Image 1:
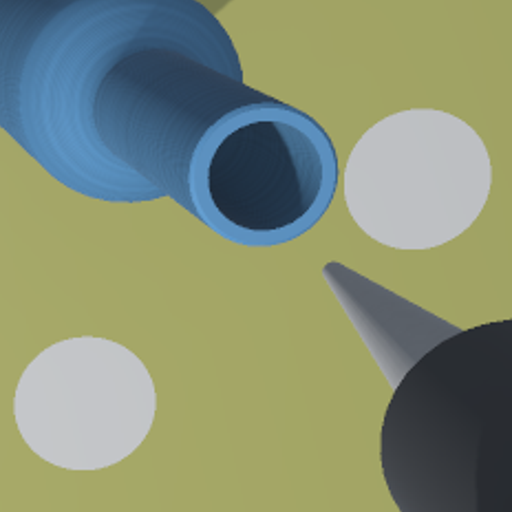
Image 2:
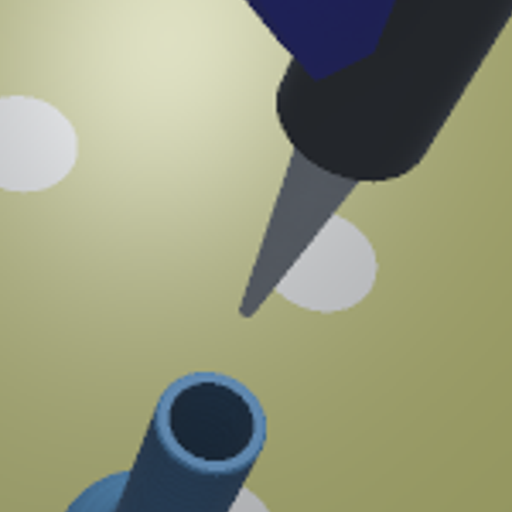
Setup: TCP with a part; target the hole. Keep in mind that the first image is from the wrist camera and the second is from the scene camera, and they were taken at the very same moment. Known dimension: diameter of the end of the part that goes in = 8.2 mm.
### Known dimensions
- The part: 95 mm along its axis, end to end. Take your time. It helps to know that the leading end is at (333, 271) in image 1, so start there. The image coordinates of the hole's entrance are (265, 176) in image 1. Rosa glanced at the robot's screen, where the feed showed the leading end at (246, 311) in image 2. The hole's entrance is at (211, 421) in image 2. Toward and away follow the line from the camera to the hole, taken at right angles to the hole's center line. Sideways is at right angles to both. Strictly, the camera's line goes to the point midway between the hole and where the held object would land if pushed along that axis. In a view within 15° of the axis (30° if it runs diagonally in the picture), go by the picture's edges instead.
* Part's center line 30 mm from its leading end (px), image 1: (482, 411)
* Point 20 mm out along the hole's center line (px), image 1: (355, 231)
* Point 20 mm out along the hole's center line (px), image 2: (247, 343)
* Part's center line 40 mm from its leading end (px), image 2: (371, 84)
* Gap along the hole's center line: 20.8 mm
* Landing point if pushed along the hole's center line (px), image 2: (209, 394)
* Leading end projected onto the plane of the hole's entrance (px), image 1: (242, 209)
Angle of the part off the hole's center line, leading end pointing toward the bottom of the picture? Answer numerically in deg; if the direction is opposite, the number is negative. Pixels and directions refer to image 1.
0
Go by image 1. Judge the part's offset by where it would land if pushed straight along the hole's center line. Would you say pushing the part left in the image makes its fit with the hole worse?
Yes
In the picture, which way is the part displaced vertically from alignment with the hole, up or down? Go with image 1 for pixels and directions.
Down
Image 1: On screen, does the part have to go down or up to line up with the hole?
Up
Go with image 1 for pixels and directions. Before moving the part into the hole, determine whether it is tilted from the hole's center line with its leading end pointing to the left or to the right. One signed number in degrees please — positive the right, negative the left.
5
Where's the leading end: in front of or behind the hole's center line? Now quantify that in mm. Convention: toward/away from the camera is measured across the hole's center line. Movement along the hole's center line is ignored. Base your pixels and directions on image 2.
Behind, 3.2 mm
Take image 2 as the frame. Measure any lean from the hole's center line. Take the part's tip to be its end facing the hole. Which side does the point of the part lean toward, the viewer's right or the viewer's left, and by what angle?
The viewer's left, 3°
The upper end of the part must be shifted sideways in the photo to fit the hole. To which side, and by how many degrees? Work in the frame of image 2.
Left, 3°
